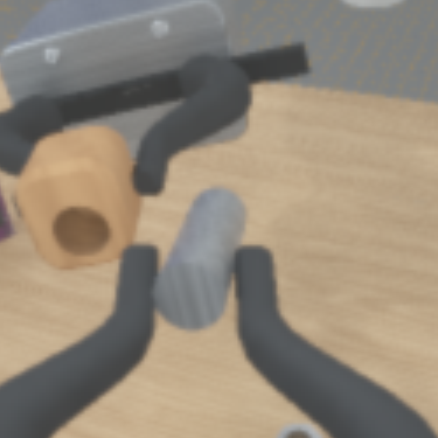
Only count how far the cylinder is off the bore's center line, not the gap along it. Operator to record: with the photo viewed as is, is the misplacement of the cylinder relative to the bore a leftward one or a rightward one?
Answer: Rightward
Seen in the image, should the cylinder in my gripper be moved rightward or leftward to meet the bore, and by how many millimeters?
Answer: Leftward, 28 mm
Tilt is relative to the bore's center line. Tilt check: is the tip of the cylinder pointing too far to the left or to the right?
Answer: right
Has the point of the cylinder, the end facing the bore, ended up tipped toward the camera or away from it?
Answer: Away from it
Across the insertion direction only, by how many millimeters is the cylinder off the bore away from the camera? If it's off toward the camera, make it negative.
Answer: -11 mm
